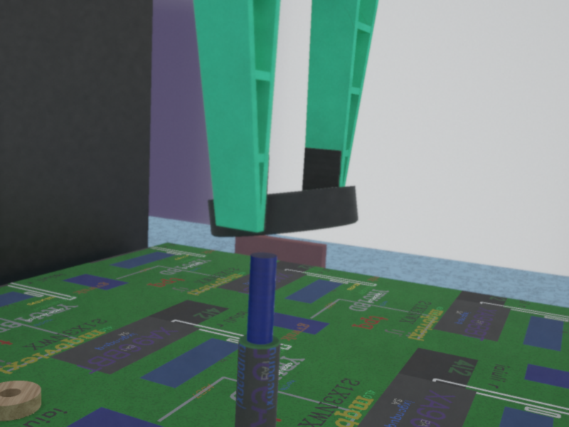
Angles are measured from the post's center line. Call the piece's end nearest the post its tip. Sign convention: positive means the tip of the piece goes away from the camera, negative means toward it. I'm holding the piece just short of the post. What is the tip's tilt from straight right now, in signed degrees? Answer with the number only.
-7
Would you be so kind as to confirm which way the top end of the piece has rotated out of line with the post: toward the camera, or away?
Away
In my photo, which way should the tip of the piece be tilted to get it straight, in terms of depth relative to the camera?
Away from the camera
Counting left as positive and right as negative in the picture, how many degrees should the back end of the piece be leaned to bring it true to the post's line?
-9°
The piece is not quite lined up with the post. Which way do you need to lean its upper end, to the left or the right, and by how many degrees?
To the right, 9°
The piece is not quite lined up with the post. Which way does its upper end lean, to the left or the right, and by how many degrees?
To the left, 9°
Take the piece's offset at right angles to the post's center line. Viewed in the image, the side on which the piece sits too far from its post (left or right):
Right
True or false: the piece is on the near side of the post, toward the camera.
True
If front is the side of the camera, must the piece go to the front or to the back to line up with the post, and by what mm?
To the back, 4.7 mm.
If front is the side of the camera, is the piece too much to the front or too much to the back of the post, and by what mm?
Too much to the front, 4.7 mm.
